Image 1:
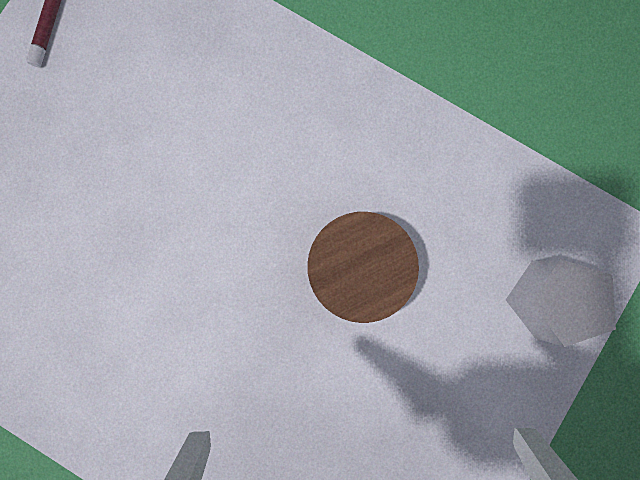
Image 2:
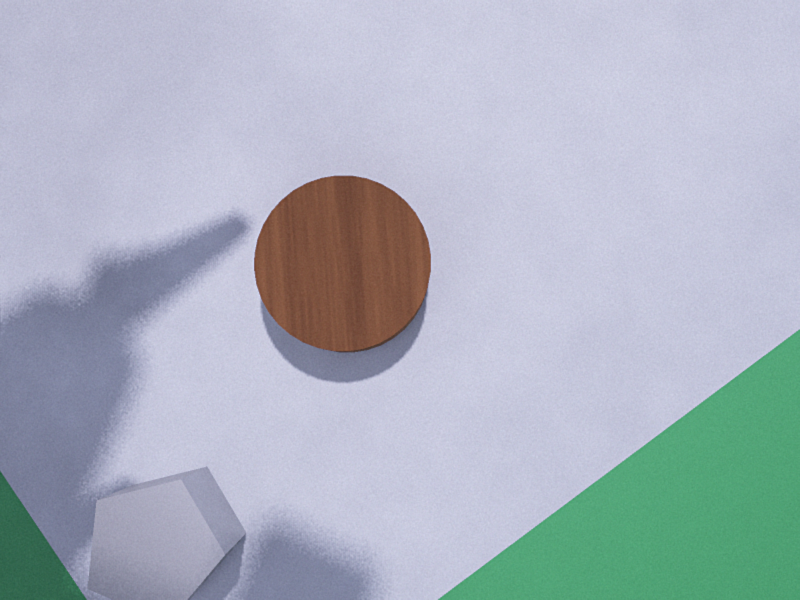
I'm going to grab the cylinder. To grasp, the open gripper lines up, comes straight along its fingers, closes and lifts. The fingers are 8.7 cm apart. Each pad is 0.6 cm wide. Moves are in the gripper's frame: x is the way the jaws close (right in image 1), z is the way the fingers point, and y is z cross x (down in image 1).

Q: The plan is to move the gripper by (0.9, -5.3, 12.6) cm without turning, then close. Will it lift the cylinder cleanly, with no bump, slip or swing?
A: No
